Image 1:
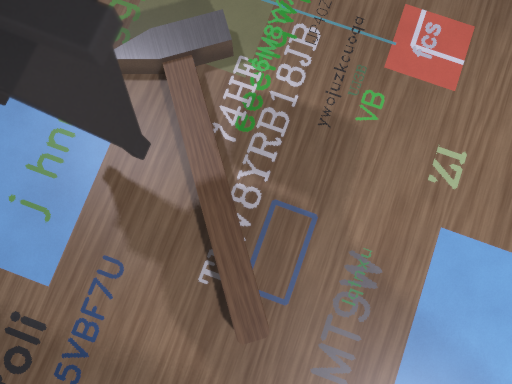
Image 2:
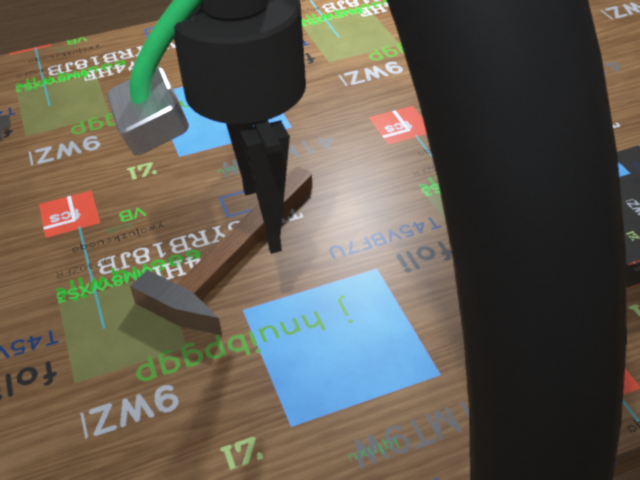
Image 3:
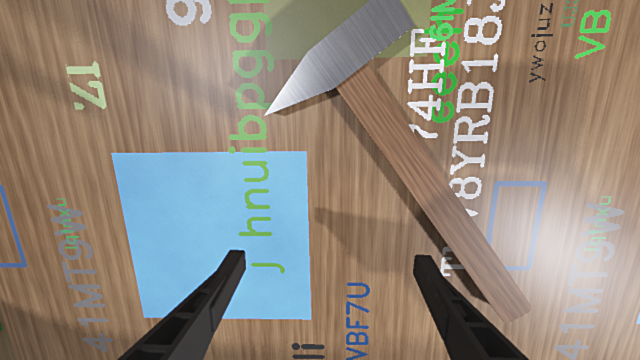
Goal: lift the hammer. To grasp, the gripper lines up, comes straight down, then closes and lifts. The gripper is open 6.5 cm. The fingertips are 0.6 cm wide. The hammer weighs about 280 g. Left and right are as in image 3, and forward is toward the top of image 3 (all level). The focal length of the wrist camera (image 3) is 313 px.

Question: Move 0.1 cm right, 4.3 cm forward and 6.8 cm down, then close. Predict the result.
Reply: A finger hits the hammer on the way in.
